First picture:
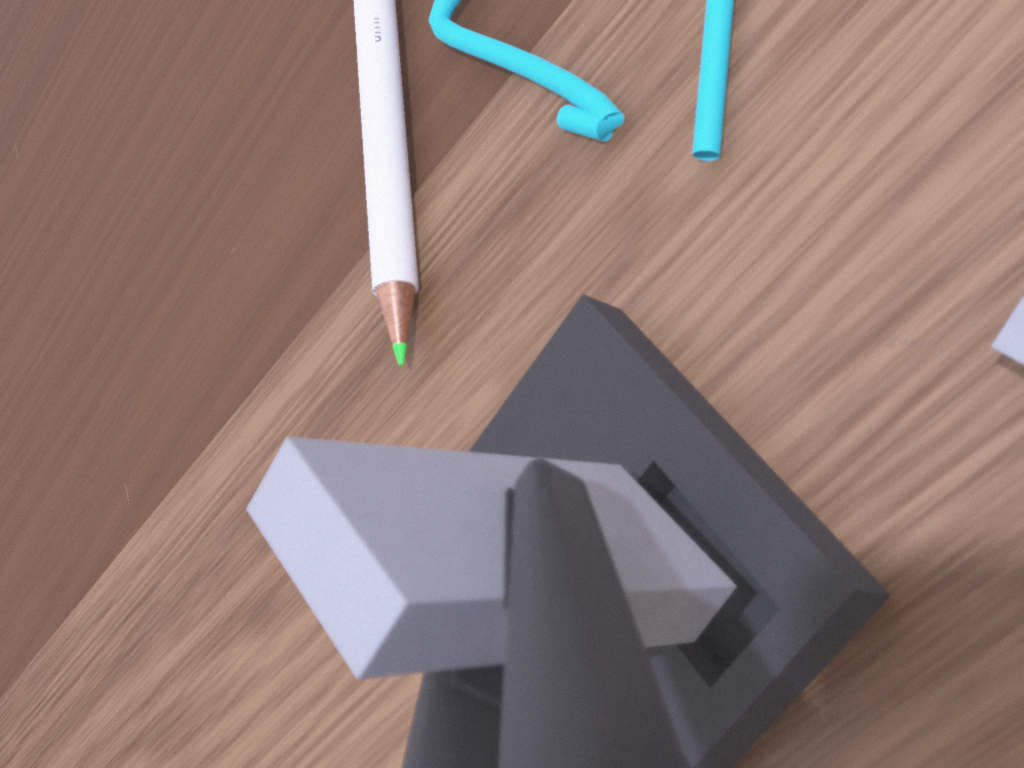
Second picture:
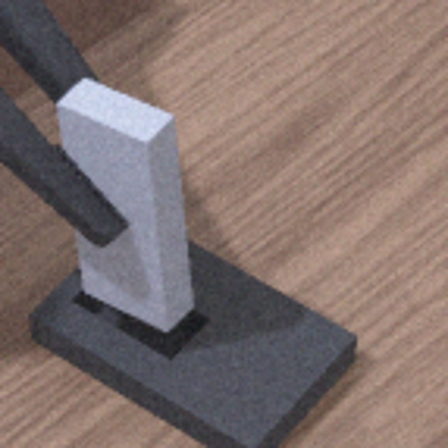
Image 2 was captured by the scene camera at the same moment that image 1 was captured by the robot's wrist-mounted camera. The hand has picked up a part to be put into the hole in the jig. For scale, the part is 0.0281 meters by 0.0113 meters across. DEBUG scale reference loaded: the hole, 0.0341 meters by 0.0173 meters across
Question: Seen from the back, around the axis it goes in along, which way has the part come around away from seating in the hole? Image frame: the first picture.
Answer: Counterclockwise
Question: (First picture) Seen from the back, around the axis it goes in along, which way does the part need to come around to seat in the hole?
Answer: Clockwise
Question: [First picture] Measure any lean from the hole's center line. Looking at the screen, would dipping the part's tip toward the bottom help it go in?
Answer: Yes
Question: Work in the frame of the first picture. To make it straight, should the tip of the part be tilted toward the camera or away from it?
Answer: The tip should be tilted 3° toward the camera.
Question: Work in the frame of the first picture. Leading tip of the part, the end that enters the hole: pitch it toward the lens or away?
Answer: Toward the lens
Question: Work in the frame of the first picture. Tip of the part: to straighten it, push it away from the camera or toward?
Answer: Toward
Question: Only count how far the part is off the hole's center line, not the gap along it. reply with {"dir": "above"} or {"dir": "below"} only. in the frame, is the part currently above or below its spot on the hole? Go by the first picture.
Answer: {"dir": "above"}
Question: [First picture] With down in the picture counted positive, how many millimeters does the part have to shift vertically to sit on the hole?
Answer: 2 mm
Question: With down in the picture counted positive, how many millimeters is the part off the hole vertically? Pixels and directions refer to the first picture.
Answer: -2 mm
